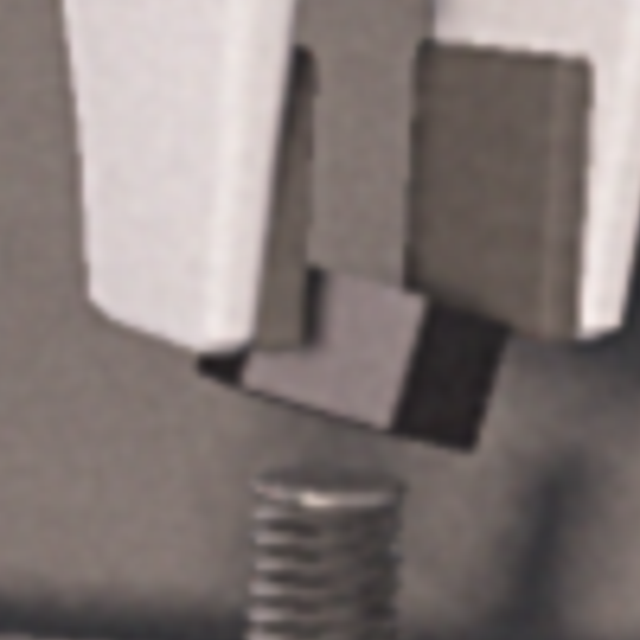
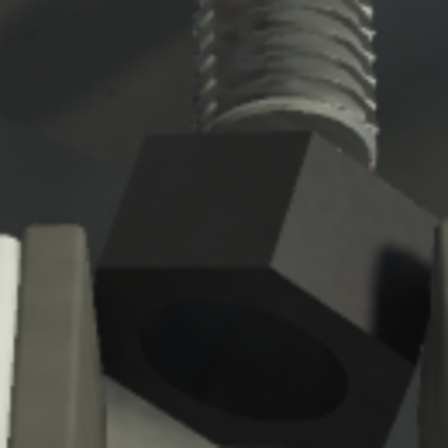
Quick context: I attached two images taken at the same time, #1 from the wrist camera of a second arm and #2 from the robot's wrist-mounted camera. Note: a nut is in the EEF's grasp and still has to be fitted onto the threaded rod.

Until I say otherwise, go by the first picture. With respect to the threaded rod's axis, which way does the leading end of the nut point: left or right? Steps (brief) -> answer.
Leading end at [333, 414]
10 mm back along its center line: [389, 223]
If it were straight, that would be at [342, 216]
The difference has a component of 47.4 px right
At about 20.01 px/mm, that's 47.4 / 20.01 = 2.4 mm
Its back end leans asin(2.4 / 10) = 14° that way, so its leading end points left
Answer: left
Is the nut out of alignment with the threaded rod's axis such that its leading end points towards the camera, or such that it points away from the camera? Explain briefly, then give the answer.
If it were straight, the nut would be seen about 80° from end-on
It's seen about 88° from end-on
Its back end leans 88 - 80 = 8° away from the camera, so its leading end points towards the camera
Answer: towards
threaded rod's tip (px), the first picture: [330, 478]
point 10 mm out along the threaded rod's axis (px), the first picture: [339, 281]
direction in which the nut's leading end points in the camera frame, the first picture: [-0.28, 0.96, -0.07]
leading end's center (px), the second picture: [286, 226]
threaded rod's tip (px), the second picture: [285, 162]
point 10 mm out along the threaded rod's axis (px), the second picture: [289, 366]
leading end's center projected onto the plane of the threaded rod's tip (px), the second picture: [285, 162]
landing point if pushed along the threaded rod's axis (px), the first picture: [330, 478]
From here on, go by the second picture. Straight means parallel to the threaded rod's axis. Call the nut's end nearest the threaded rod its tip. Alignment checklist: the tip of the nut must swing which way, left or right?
left
